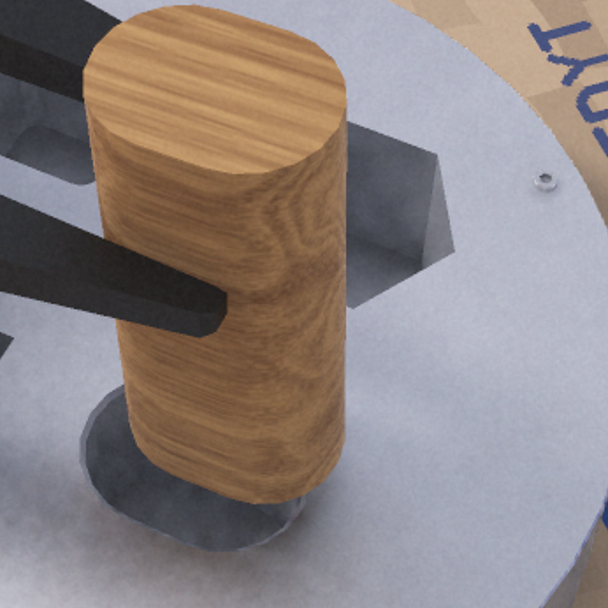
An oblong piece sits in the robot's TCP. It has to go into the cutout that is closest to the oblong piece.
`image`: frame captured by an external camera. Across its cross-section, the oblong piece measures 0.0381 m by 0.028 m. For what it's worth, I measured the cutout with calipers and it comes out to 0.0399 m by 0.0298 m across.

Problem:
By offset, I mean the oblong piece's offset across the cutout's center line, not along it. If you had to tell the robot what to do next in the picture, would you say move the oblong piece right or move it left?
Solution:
I'd say move it left.
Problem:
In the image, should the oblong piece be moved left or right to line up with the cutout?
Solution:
Left
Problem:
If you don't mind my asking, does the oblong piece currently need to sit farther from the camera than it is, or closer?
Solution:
closer
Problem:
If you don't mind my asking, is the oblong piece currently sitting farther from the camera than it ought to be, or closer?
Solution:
farther
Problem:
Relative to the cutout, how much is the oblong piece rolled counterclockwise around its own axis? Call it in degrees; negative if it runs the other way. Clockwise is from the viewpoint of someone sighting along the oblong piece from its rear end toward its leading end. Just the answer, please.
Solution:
0
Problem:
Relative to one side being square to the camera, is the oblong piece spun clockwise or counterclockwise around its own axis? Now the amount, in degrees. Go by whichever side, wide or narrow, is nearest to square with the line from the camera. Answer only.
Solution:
clockwise, 29°
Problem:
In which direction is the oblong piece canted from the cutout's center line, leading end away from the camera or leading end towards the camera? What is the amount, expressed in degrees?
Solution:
towards, 1°
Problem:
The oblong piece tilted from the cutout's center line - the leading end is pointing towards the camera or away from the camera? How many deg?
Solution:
towards, 1°
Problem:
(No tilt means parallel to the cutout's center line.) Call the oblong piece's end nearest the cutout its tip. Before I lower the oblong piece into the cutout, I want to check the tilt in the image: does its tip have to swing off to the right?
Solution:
No
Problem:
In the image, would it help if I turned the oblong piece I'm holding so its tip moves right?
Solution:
No
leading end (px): [236, 422]
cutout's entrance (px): [194, 459]
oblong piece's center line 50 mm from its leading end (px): [224, 244]
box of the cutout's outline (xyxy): [85, 377, 305, 546]
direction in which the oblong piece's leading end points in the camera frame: [0.07, 0.64, 0.77]
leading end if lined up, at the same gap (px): [195, 429]
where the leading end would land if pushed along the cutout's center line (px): [235, 452]
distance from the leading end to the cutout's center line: 7 mm
